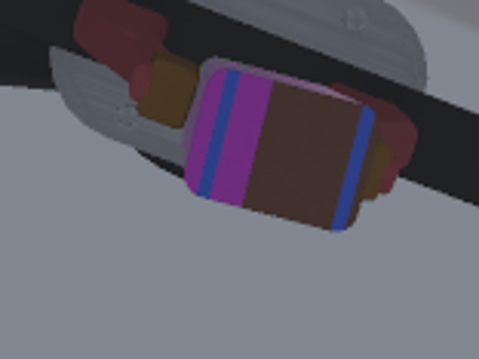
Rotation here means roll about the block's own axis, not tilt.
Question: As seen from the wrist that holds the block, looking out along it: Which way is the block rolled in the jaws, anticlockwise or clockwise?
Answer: Clockwise
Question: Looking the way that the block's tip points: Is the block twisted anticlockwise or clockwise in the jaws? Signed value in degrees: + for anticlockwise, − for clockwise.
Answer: -6
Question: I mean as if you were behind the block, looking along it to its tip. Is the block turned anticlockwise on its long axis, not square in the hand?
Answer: No
